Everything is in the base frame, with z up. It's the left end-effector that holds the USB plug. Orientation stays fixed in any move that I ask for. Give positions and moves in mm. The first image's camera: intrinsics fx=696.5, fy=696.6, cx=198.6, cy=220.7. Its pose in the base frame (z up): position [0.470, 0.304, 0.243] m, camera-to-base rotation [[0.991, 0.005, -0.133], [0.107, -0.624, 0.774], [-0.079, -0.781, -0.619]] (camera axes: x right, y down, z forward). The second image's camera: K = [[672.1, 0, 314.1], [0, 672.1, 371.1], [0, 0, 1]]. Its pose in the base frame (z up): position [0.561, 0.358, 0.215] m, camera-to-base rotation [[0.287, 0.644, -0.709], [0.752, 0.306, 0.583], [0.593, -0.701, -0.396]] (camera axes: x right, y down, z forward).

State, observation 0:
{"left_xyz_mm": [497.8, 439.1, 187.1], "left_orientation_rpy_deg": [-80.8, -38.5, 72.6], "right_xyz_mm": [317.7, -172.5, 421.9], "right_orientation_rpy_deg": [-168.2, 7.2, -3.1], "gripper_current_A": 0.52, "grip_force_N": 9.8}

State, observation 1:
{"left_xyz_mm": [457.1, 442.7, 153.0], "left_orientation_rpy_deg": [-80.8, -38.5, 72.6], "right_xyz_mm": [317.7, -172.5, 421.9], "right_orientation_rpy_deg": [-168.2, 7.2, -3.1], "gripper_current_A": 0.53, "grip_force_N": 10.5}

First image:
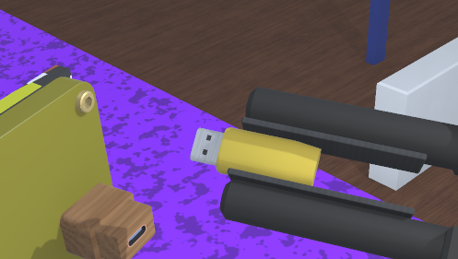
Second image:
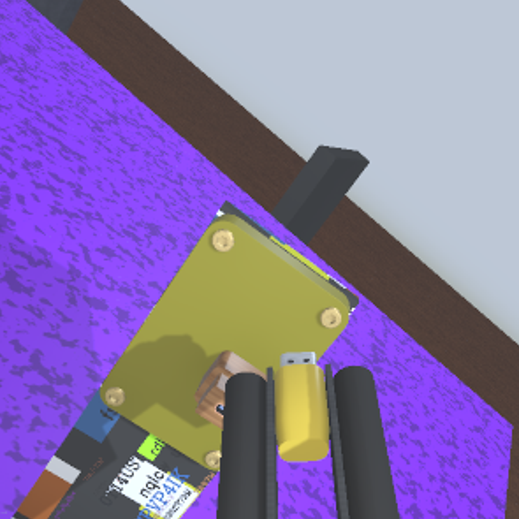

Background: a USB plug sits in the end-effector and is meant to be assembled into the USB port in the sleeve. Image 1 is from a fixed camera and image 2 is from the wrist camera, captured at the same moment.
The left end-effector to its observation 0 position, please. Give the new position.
[497.8, 439.1, 187.1]
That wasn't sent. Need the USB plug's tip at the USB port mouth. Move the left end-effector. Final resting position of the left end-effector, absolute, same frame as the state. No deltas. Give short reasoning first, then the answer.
Now at [457.1, 442.7, 153.0]
Move by [-21.1, 10.2, -37.5]
x: 457.1 - 21.1 = 436.0
y: 442.7 + 10.2 = 452.9
z: 153.0 - 37.5 = 115.5
Answer: [436.0, 452.9, 115.5]
